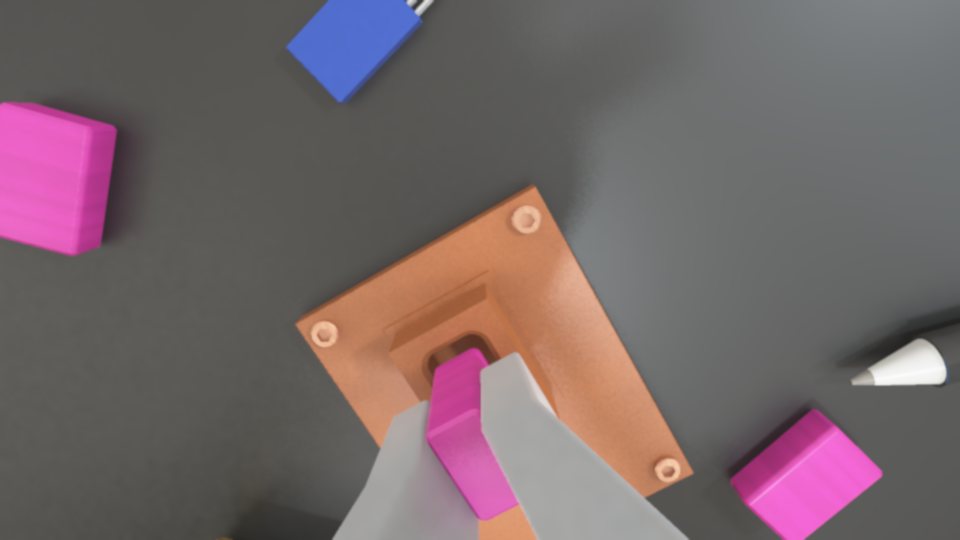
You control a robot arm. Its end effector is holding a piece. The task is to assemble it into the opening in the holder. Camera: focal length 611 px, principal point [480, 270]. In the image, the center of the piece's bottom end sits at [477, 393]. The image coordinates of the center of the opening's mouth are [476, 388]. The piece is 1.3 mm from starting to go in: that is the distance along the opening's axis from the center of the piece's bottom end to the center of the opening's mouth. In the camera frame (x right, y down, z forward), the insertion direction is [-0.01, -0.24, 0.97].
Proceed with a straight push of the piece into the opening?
Yes. It's lined up and straight, so push it straight in.
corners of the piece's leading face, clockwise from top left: [436, 369], [475, 348], [517, 416], [479, 436]
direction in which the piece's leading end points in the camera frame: [-0.02, -0.24, 0.97]
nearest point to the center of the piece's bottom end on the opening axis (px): [476, 391]
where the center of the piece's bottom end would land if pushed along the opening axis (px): [477, 391]
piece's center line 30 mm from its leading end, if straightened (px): [478, 468]
